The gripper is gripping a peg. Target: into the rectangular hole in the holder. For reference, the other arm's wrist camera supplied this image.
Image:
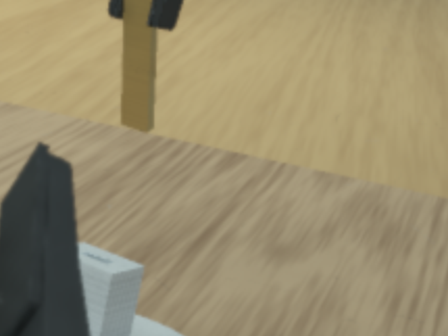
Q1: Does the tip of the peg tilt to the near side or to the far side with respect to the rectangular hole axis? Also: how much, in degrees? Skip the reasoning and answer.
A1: 16 degrees to the far side
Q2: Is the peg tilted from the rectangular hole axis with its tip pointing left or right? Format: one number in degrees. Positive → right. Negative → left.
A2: 9
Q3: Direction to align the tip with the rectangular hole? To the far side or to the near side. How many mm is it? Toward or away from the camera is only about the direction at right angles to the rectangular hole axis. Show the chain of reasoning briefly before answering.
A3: Tip at [137, 127], rectangular hole at [97, 257]
Gap along the axis ≈ 35.4 mm
Pushed straight in, it lands at [108, 272]
Its miss has a component of 12.7 px to the near side
Scale that way ≈ 1.19 px/mm
Offset = 12.7 / 1.19 = 10.7 mm
Answer: 10.7 mm to the far side
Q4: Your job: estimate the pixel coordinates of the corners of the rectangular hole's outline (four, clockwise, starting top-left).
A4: [81, 253], [88, 251], [113, 261], [106, 263]
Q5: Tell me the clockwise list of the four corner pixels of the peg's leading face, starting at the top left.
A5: [120, 125], [127, 121], [153, 130], [147, 134]
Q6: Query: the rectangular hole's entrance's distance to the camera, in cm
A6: 27.5 cm
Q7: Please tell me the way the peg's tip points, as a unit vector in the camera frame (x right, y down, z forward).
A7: [-0.01, 0.90, 0.44]
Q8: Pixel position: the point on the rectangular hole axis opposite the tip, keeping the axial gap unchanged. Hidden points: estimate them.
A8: [124, 118]
